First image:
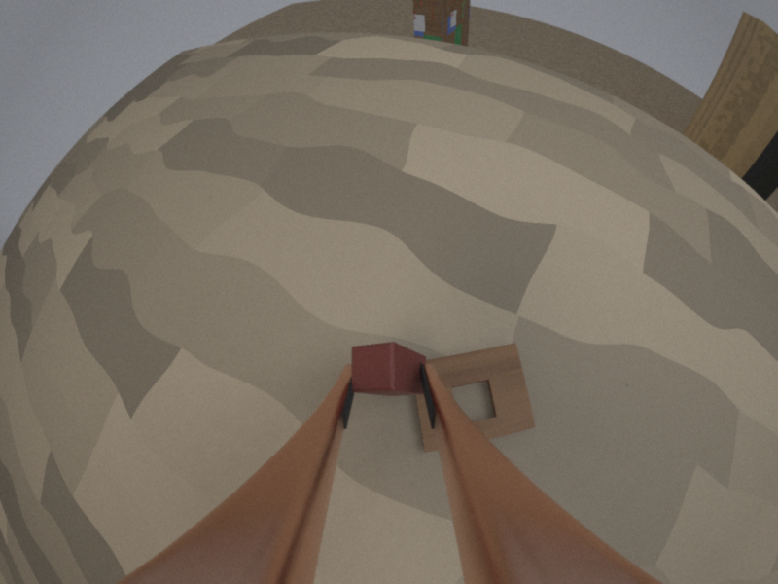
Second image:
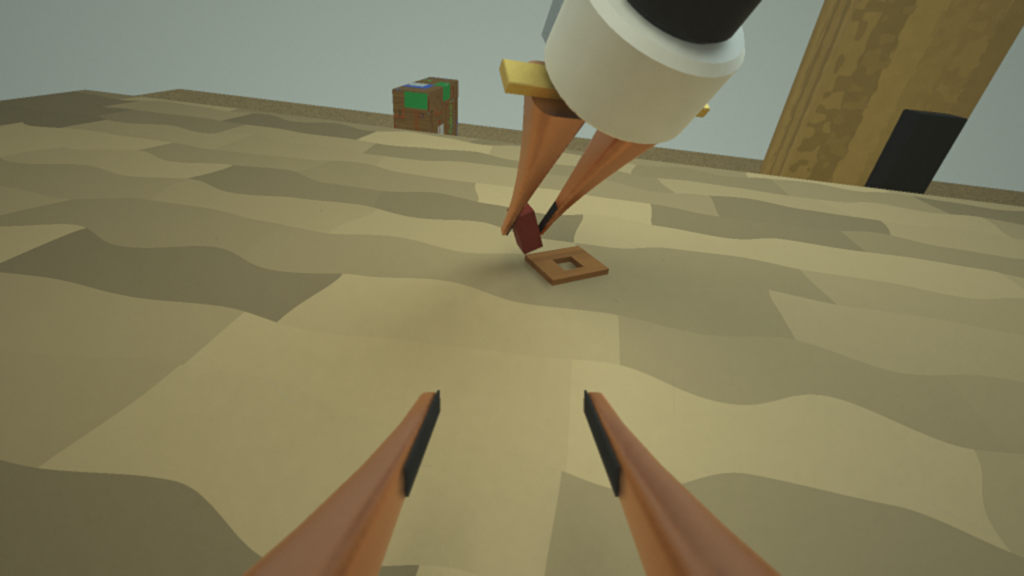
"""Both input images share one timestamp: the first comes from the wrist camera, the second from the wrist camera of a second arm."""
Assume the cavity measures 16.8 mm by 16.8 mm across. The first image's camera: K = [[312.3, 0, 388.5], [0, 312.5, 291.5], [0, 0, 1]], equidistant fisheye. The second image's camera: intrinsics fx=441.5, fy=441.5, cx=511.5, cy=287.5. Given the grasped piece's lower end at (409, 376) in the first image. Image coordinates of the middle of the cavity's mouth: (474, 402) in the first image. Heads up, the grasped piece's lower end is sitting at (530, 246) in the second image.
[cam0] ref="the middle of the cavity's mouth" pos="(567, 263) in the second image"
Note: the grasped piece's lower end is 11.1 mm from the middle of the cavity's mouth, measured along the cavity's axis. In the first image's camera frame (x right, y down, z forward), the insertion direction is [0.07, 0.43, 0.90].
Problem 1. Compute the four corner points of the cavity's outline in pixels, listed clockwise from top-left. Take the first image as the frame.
(451, 386), (489, 379), (496, 416), (458, 425)

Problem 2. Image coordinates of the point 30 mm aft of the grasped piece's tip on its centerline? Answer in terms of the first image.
(373, 368)

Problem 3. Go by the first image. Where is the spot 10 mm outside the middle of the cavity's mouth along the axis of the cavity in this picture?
(479, 399)

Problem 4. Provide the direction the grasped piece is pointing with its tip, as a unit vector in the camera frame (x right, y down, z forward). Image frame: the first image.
[0.43, 0.33, 0.84]

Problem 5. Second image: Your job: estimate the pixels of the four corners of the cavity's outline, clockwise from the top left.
(552, 259), (571, 256), (583, 266), (564, 270)

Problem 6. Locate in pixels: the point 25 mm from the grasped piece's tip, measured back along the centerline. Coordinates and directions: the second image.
(522, 217)

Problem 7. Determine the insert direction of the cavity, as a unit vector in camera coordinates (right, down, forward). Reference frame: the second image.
[-0.08, 0.85, 0.52]

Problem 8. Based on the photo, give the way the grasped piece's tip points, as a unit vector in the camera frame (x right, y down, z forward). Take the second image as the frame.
[0.24, 0.72, 0.65]

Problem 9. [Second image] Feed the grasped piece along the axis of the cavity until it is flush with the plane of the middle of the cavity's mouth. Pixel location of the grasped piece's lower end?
(528, 259)

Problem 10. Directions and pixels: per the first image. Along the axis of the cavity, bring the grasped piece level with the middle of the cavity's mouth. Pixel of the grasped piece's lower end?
(409, 381)

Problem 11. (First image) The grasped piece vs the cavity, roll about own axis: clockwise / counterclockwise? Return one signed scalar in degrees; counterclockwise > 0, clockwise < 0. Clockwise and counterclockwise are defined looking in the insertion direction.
-7.9

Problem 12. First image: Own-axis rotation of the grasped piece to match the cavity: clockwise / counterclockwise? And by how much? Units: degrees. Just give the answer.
counterclockwise, 7.9°

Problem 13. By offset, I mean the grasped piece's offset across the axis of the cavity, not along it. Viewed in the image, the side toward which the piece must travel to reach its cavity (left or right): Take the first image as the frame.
Right

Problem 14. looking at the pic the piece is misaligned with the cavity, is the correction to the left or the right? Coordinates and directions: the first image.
to the right

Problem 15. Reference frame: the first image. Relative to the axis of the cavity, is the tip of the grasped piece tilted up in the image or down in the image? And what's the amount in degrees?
up, 3.5°

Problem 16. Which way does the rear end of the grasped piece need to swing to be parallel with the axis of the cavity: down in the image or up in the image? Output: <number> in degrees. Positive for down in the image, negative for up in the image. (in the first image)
-3.5

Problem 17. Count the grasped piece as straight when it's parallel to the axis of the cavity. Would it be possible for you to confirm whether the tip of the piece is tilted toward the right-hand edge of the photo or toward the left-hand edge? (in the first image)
It is tilted toward the right-hand edge.

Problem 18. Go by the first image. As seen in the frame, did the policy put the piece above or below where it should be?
Above

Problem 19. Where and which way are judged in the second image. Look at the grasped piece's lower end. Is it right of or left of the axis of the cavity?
left

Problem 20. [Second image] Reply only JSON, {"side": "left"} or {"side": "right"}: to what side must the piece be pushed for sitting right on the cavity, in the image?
{"side": "right"}
